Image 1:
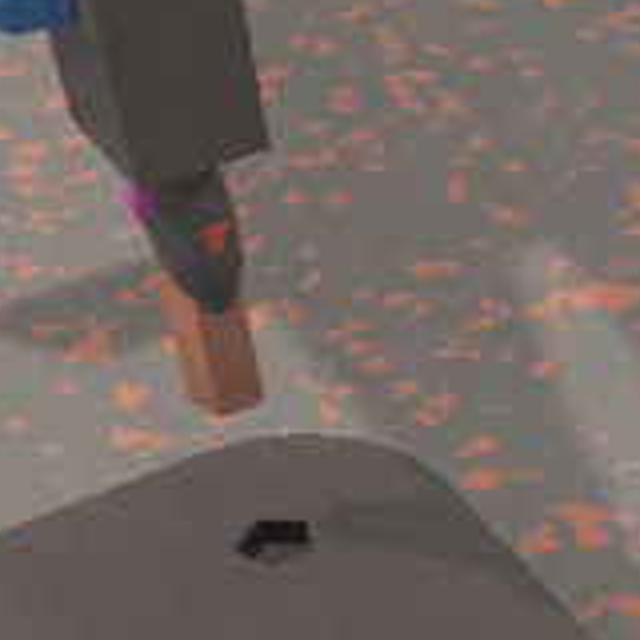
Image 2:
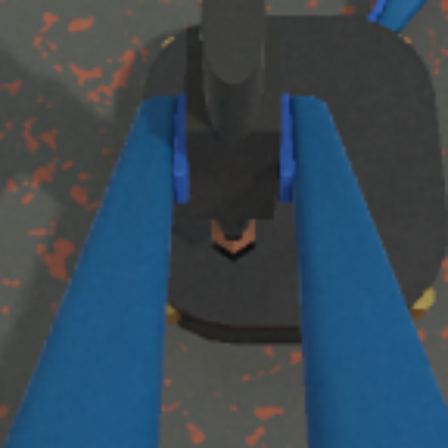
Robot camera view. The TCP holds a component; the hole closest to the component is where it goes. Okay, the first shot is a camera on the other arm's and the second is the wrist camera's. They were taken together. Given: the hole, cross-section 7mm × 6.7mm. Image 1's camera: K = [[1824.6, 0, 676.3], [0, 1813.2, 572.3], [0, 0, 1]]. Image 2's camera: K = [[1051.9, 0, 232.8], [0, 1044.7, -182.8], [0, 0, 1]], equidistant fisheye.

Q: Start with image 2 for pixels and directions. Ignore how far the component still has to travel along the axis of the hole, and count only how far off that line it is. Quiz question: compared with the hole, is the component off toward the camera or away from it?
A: Toward it
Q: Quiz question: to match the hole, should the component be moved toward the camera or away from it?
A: Away from it
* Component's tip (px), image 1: (230, 394)
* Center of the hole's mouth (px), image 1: (275, 538)
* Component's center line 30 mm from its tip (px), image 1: (157, 80)
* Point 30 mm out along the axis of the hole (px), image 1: (212, 260)
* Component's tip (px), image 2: (233, 233)
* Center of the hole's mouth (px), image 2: (233, 240)
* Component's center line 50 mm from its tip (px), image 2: (233, 94)
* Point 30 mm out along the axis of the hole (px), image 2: (233, 176)
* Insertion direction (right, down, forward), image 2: [0.00, 0.67, 0.74]
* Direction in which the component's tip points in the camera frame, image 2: [0.00, 0.67, 0.74]
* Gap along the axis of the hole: 14.3 mm
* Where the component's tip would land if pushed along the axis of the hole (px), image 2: (233, 259)
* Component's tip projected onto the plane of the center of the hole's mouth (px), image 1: (258, 517)
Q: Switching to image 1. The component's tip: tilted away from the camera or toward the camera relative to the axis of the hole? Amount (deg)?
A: 0 degrees
